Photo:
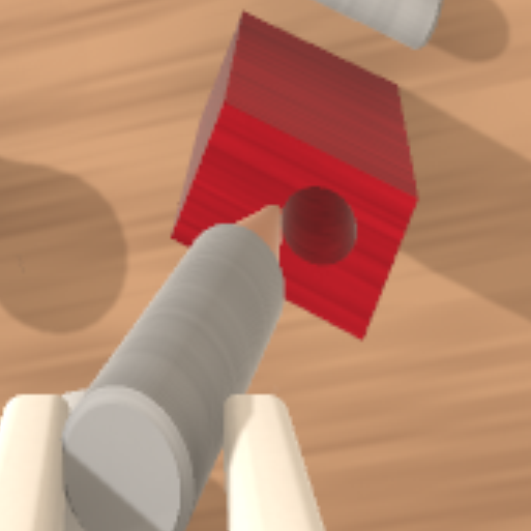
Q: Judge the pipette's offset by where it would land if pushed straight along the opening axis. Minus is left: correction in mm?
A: 7.2 mm

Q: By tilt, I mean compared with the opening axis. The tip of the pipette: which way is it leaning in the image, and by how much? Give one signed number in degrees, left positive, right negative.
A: -10.3°

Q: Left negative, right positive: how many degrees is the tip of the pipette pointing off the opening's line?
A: 10.3°

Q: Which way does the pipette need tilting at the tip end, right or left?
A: Left

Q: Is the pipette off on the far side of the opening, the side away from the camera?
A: No

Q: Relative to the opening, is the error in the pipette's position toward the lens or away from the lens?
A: Toward the lens

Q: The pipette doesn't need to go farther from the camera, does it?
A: Yes, it does.

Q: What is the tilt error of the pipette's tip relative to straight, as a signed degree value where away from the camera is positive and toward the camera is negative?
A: +9.0°
